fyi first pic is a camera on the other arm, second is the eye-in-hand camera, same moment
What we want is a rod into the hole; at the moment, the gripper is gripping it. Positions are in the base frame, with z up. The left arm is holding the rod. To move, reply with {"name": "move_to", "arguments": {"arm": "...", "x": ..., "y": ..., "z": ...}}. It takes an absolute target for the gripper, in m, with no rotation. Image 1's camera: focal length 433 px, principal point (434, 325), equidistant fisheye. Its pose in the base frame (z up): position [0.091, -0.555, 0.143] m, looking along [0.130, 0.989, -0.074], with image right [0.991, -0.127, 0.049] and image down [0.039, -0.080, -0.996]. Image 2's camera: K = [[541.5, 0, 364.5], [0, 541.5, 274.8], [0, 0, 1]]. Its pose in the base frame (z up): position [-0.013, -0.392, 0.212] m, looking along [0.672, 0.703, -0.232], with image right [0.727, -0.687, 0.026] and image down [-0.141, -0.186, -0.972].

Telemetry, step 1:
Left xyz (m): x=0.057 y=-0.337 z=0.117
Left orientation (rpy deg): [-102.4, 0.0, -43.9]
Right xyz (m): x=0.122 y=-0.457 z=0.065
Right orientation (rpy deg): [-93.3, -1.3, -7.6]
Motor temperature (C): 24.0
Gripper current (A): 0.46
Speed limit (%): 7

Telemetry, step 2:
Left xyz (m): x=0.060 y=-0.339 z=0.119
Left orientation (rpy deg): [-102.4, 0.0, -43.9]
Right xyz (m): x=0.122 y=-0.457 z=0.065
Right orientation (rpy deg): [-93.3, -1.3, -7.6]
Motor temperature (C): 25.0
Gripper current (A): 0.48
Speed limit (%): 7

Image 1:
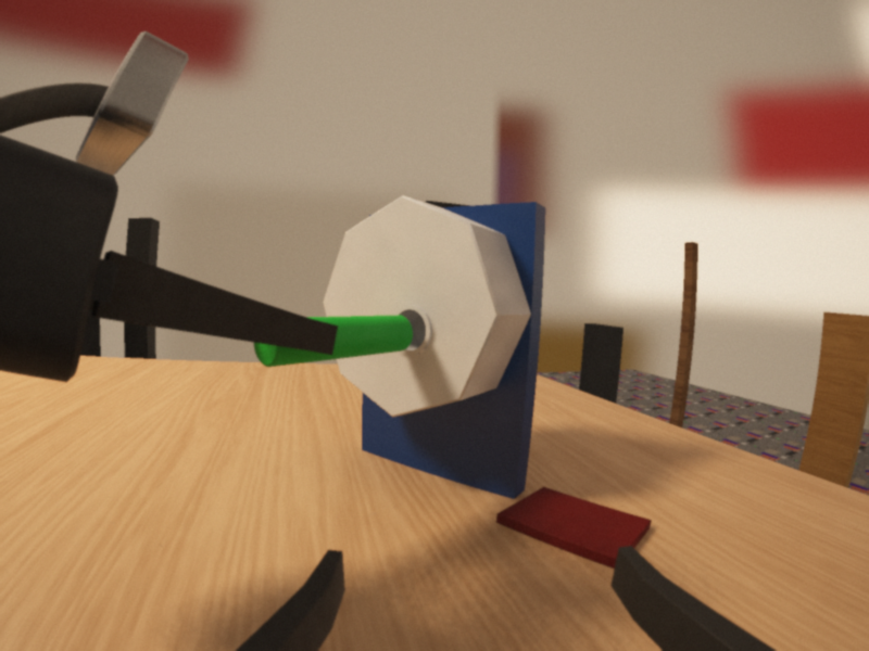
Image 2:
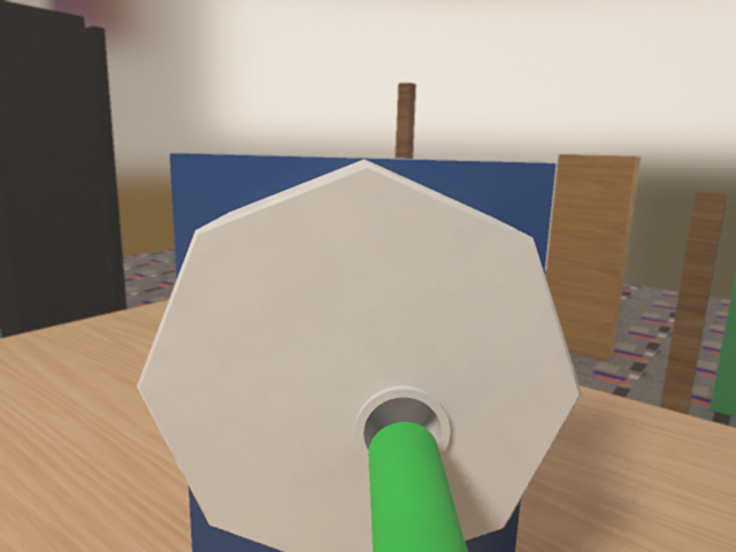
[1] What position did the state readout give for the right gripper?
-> x=0.122 y=-0.457 z=0.065
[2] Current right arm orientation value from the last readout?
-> [-93.3, -1.3, -7.6]
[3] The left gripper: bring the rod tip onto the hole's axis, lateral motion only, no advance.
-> {"name": "move_to", "arguments": {"arm": "left", "x": 0.060, "y": -0.339, "z": 0.121}}
